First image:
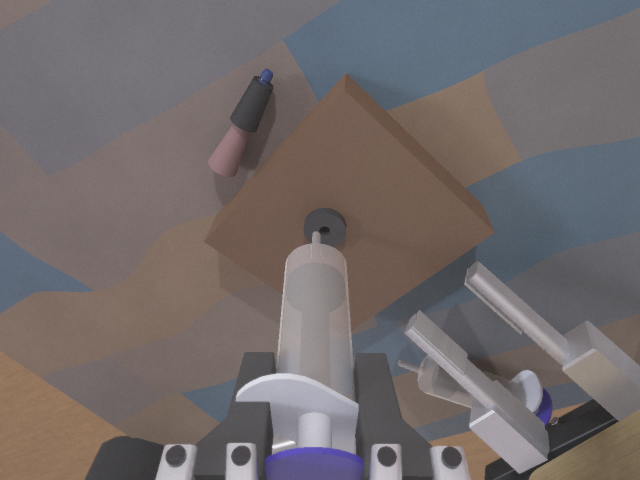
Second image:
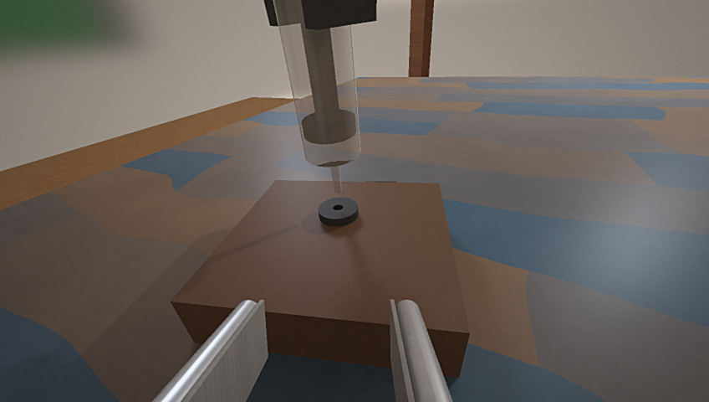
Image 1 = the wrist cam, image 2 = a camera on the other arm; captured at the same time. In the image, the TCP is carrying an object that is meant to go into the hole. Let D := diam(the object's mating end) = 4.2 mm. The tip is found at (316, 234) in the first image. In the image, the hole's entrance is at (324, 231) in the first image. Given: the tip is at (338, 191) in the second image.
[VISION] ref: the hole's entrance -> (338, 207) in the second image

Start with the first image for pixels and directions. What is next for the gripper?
Swing the object's tail end 4.3 degrees left and 3.6 degrees closer to the camera, pivoting on its tip. Shift the object 3 mm right and 2 mm farther from the camera. Then slide it straight in.
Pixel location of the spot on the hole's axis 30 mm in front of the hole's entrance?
(319, 276)
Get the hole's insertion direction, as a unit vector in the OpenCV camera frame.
[0.07, -0.59, 0.81]
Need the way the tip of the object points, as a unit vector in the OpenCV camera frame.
[0.00, -0.64, 0.76]
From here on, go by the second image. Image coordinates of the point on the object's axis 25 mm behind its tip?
(331, 141)
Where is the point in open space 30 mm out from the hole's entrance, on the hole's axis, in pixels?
(331, 145)
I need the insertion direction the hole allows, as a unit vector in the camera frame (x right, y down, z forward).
[0.06, 0.86, 0.51]
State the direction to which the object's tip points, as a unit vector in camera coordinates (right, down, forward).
[0.08, 0.80, 0.59]
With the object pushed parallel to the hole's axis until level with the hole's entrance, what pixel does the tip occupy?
(339, 202)
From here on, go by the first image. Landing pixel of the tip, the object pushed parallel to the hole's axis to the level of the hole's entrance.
(317, 225)
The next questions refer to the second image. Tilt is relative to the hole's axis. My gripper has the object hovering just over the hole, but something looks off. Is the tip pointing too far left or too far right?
Too far right.
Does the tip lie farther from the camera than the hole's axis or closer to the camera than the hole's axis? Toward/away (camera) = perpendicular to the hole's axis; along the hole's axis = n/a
Farther
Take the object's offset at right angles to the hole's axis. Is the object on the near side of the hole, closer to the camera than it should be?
No
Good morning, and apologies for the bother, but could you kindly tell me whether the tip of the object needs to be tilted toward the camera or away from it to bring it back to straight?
Toward
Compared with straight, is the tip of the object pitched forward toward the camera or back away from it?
The tip is pitched back away from the camera.
